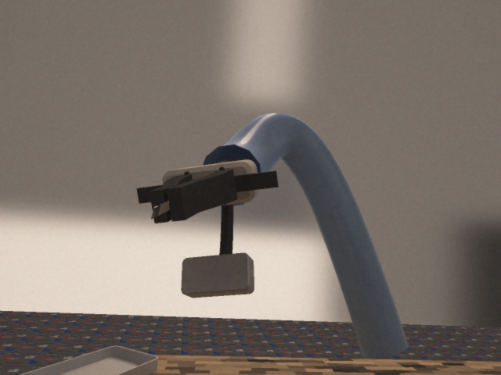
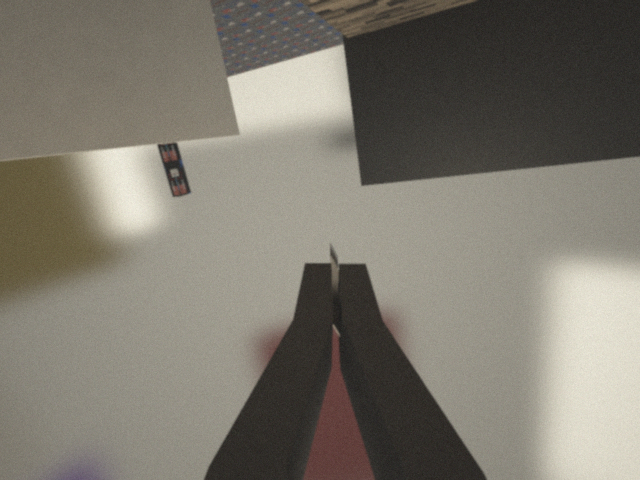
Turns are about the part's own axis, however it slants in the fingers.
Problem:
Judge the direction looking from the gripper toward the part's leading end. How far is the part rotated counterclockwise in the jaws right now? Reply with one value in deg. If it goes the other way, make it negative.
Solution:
25
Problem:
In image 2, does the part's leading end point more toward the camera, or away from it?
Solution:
Away
